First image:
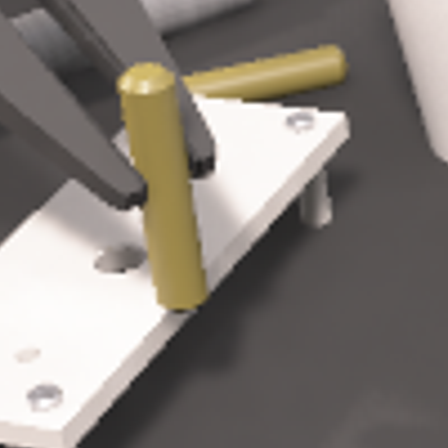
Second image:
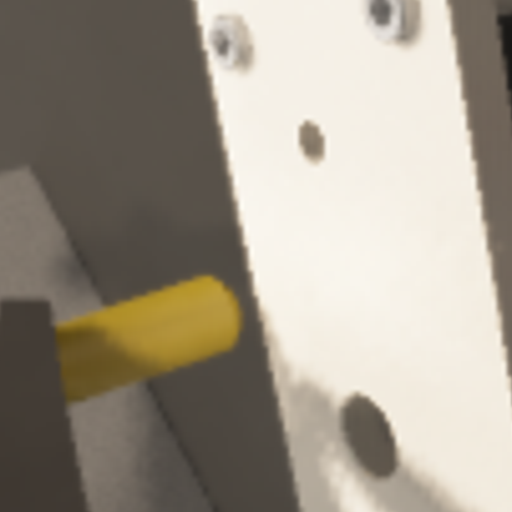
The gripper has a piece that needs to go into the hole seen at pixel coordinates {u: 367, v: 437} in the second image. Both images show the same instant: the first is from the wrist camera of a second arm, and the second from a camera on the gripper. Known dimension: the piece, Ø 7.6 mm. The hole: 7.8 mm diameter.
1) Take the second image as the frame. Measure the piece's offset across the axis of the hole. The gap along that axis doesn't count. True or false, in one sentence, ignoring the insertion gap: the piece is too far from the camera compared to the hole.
True, it is too far from the camera.
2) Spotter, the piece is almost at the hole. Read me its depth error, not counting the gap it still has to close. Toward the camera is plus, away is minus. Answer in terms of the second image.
-14 mm
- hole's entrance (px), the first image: [120, 259]
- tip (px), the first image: [183, 303]
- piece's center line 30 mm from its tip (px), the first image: [152, 117]
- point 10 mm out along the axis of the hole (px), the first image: [106, 201]
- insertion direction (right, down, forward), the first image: [0.05, 0.80, 0.60]
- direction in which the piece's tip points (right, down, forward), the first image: [0.01, 0.81, 0.58]
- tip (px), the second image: [228, 309]
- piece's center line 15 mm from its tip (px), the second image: [89, 356]
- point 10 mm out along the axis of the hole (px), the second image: [272, 472]
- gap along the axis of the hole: 2 mm
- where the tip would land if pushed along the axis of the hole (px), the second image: [243, 304]
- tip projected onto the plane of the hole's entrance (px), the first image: [185, 314]
